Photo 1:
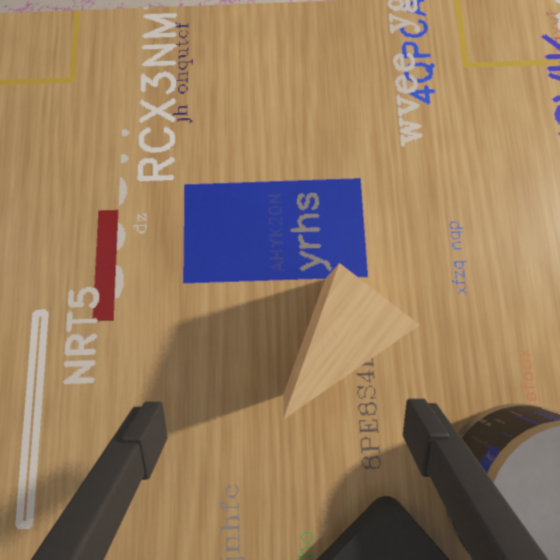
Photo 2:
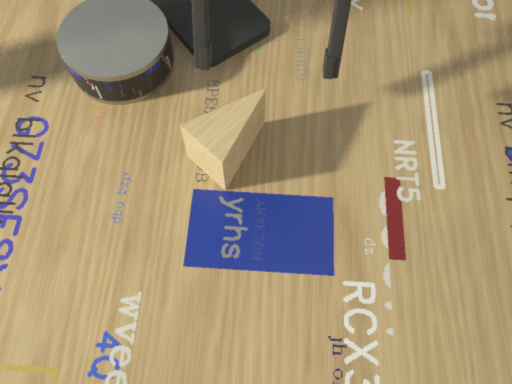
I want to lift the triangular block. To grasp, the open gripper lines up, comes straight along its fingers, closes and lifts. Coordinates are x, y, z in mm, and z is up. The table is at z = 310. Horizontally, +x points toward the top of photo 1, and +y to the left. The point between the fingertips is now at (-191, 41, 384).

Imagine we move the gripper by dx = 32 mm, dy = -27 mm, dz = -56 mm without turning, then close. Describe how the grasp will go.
It's held firmly, and lifts cleanly.

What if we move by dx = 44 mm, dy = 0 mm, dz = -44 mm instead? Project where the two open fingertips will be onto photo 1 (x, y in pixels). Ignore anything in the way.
(206, 292) and (361, 289)

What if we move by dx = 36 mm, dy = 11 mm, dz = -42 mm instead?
(180, 308) and (338, 306)

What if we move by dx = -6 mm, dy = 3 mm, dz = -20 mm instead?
(177, 421) and (376, 419)

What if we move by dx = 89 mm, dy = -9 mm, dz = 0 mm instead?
(204, 147) and (413, 143)

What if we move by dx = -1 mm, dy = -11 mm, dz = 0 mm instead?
(201, 424) and (441, 421)

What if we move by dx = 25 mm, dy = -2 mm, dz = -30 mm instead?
(200, 333) and (375, 331)

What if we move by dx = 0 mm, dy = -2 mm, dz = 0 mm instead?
(172, 420) and (410, 417)
